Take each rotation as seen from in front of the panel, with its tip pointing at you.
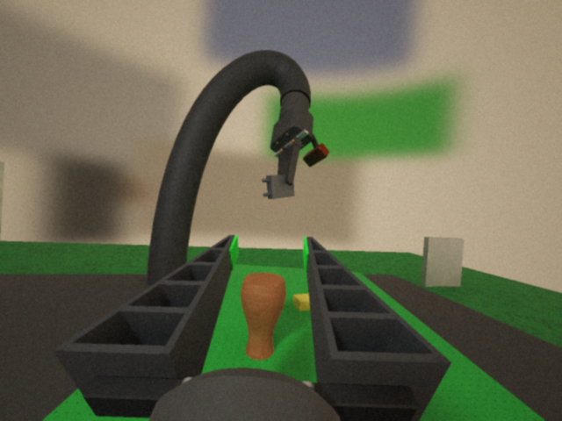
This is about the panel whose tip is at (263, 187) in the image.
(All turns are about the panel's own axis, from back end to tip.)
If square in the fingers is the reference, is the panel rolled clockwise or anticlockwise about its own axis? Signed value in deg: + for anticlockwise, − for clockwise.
-20

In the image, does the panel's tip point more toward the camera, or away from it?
toward
